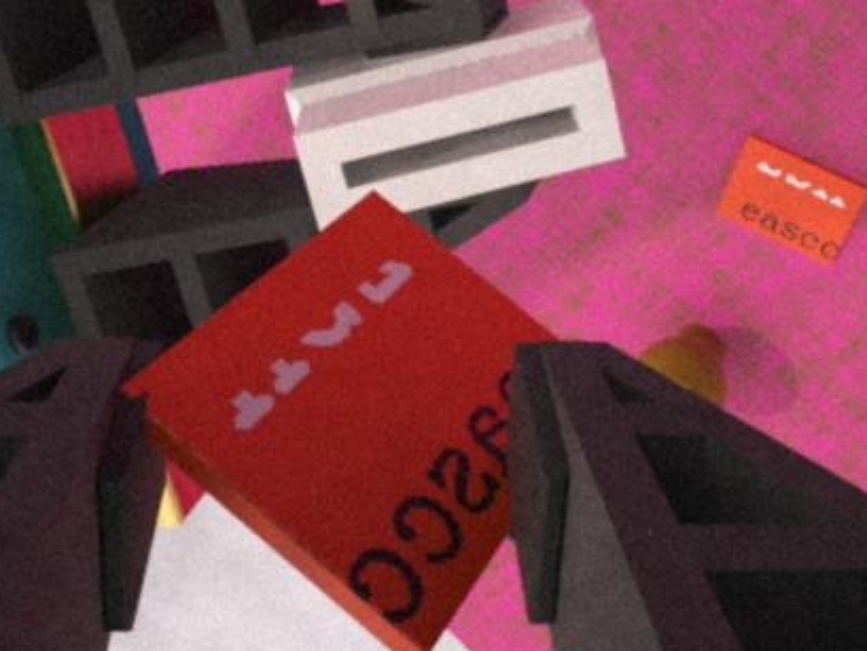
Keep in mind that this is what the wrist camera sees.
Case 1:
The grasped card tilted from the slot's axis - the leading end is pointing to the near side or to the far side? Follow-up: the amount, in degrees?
1° to the near side
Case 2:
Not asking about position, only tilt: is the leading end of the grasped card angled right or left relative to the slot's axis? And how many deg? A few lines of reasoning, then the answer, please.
Leading end at (484, 290)
30 mm back along its center line: (282, 509)
If it were straight, that would be at (524, 484)
The difference has a component of 248.1 px left
At about 16.96 px/mm, that's 248.1 / 16.96 = 14.6 mm
Its rear end leans asin(14.6 / 30) = 29° that way, so its leading end points right
Answer: 29° right
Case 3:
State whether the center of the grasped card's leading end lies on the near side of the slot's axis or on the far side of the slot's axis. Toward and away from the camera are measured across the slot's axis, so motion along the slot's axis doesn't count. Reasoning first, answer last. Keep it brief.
Leading end at (484, 290), slot at (461, 146)
Gap along the axis ≈ 31.3 mm
Pushed straight in, it lands at (460, 176)
Its miss has a component of 28.7 px to the far side
Scale that way ≈ 9.34 px/mm
Offset = 28.7 / 9.34 = 3.1 mm
Answer: far side
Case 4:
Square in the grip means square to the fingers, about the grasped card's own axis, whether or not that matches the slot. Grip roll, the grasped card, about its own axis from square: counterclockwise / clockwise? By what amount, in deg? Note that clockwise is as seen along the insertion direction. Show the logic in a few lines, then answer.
Across its leading end, its midline runs from (369, 197) to (602, 386)
Square in the fingers, that would run from (352, 253) to (626, 330)
So it's rolled about 27° clockwise
Answer: 27° clockwise
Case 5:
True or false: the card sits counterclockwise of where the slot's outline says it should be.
False.
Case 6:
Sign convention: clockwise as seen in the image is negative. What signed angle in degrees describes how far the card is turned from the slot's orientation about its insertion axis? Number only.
-46
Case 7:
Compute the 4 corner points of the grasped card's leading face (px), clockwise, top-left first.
(374, 188), (609, 377), (595, 394), (363, 205)
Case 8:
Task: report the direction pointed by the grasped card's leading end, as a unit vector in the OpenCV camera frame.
[0.40, -0.34, 0.85]
